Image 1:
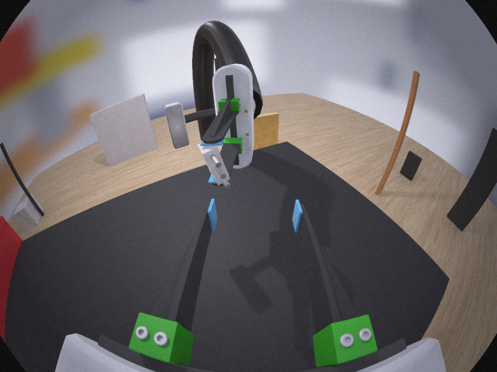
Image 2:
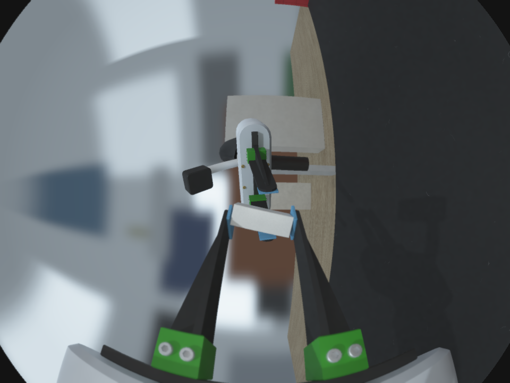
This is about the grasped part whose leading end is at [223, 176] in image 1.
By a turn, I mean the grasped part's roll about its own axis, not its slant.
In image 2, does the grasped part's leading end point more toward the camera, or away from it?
Away
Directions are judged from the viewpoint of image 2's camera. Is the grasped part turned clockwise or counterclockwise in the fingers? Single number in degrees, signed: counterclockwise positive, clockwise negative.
-12
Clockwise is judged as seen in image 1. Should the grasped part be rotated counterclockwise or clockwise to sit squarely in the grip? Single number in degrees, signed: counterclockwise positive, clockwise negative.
-12
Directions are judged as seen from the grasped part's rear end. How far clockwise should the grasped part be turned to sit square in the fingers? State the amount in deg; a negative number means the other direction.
-12
